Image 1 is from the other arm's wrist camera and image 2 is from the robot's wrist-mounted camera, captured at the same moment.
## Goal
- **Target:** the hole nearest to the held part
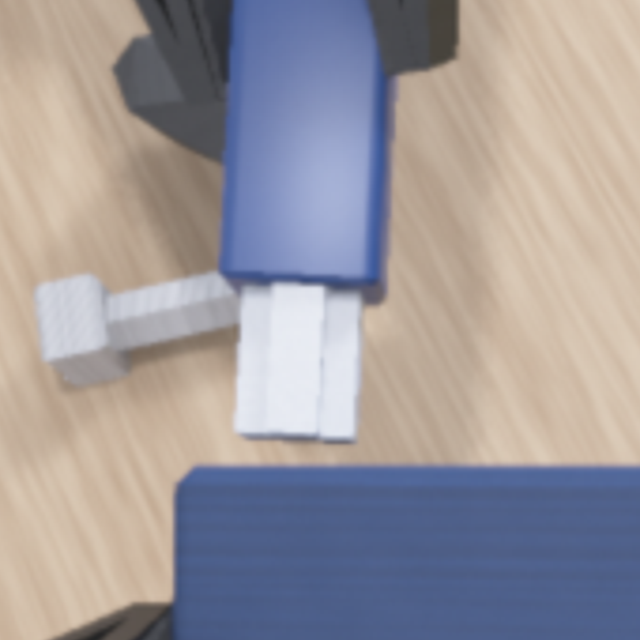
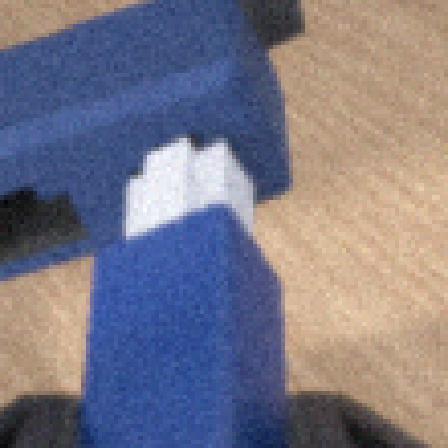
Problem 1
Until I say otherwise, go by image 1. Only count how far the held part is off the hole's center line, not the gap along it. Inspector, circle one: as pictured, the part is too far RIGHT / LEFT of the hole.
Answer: Left
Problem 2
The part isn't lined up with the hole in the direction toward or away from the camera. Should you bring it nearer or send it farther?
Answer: Farther
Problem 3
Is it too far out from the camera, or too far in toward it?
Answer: Too far in toward the camera, 1.5 mm.
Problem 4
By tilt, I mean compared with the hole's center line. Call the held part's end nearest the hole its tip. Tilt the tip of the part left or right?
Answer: Right
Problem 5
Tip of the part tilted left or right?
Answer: Left
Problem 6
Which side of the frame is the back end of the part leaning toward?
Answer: Right
